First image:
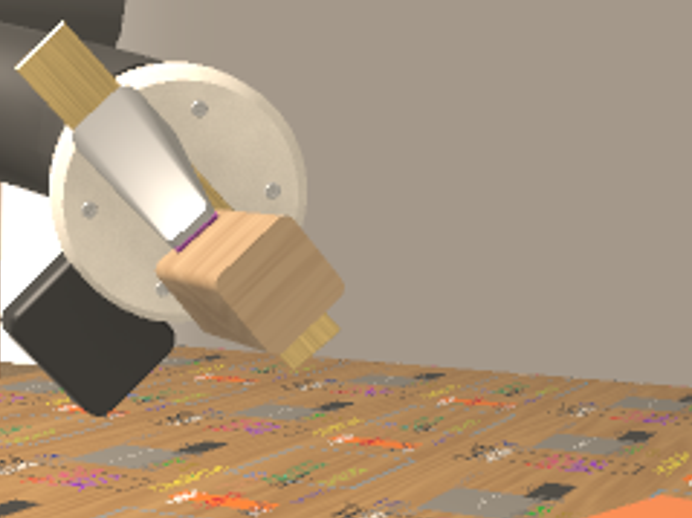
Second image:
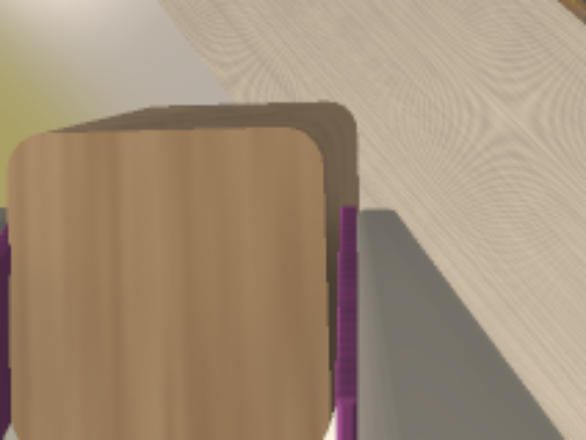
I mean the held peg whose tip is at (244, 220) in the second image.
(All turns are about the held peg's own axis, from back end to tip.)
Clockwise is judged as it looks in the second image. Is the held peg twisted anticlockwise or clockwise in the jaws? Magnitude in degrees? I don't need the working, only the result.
Anticlockwise, 2 degrees
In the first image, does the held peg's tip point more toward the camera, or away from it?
Toward
